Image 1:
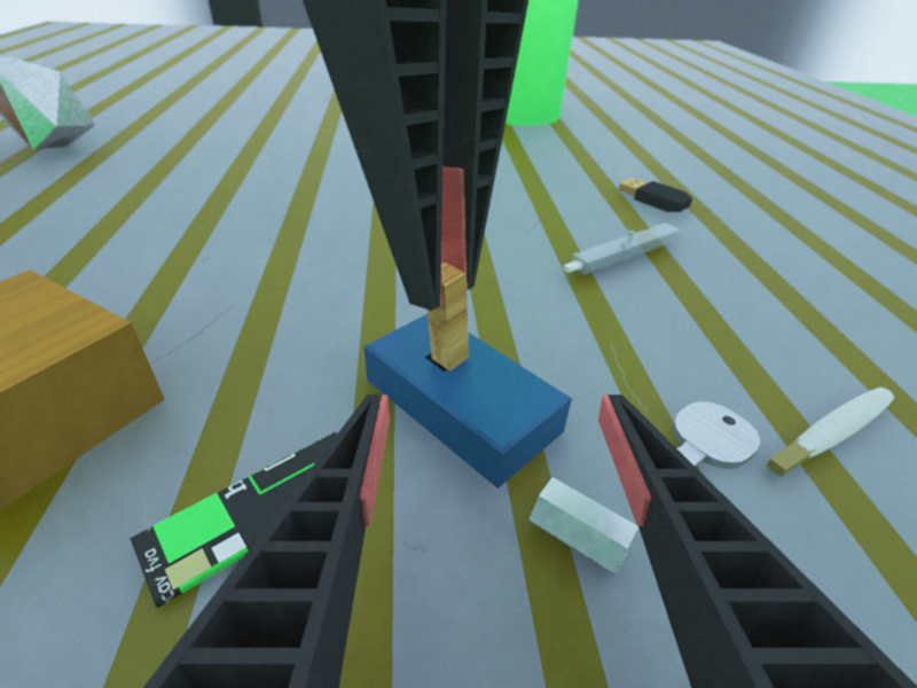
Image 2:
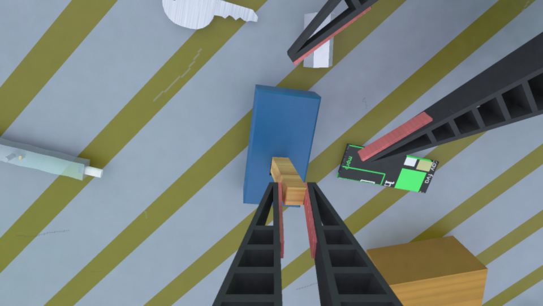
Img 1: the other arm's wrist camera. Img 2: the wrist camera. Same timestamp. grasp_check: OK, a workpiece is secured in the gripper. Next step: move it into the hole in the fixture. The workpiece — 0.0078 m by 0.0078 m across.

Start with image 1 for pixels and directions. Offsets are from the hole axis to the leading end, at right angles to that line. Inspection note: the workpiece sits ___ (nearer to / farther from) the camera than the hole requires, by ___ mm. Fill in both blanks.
Nearer to, 1.0 mm
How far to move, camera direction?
1.0 mm away from the camera.
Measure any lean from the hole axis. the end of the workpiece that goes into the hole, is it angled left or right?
right
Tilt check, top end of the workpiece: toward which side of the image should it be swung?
Right
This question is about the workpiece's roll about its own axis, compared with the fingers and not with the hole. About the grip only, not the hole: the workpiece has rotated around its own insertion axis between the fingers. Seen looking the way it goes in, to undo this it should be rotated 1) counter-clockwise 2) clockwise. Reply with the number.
1
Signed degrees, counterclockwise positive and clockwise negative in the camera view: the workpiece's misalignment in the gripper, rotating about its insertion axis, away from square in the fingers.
-7.5°
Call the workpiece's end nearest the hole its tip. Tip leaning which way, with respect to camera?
Away from the camera.
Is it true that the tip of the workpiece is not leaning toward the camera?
Yes
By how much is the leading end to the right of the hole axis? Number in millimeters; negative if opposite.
1.7
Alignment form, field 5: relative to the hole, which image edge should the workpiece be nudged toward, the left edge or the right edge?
Left edge
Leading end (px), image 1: (450, 358)
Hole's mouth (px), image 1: (444, 357)
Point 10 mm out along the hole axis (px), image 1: (445, 331)
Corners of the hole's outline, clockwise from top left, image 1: (423, 357), (445, 344), (465, 358), (444, 371)
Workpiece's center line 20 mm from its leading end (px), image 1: (446, 306)
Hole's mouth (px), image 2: (279, 167)
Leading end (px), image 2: (279, 164)
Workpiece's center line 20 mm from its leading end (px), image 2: (289, 183)
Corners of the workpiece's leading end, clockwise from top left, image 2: (272, 156), (288, 157), (285, 172), (270, 171)
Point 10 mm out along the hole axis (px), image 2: (282, 176)
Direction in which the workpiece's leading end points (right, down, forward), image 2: [-0.18, -0.37, 0.91]
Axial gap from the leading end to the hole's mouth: 0.5 mm
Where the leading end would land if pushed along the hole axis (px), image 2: (279, 164)
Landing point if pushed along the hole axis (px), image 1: (450, 360)
